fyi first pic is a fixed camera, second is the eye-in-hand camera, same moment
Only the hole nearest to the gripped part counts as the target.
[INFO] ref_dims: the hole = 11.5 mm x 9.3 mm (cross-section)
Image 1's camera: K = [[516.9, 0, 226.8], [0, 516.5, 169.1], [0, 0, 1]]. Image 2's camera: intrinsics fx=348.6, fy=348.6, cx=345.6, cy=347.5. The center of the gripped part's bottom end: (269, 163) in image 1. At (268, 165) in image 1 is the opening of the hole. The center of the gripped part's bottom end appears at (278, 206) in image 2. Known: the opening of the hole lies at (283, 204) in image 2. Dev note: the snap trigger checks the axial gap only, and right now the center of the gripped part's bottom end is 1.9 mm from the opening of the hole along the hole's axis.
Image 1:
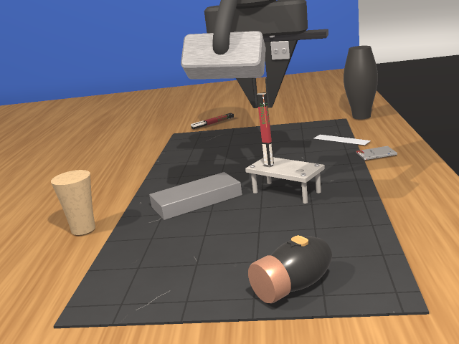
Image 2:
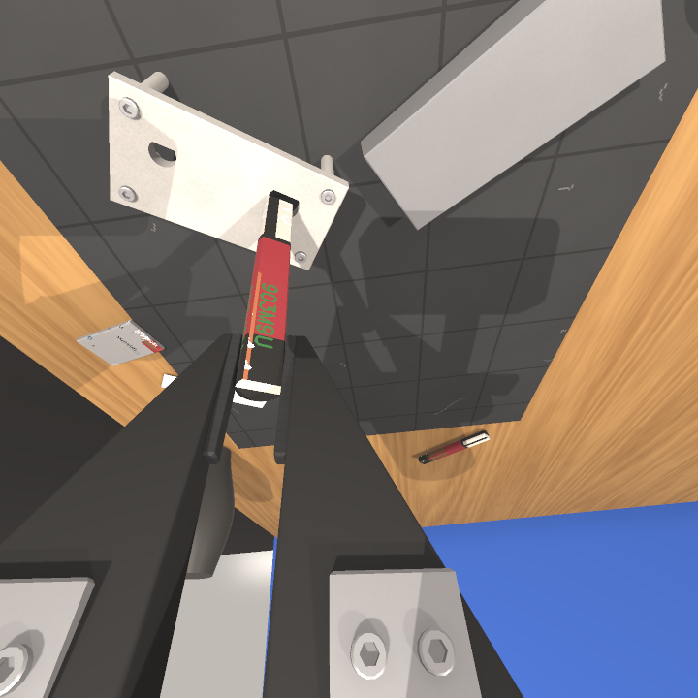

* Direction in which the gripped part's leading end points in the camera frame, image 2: [-0.07, -0.78, 0.62]
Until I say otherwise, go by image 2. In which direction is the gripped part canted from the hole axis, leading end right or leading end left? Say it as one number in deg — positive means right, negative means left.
-1
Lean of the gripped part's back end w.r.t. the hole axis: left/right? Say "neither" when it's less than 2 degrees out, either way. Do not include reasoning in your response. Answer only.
neither
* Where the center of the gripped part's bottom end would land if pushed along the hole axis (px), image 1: (269, 165)
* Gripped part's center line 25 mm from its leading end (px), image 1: (266, 141)
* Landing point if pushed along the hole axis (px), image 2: (278, 204)
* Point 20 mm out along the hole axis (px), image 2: (278, 235)
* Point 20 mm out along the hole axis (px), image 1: (266, 147)
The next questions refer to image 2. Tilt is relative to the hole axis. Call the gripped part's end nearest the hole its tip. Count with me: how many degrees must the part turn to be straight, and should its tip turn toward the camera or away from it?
2 degrees, away from the camera.
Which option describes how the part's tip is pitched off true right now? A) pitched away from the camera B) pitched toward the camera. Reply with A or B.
B
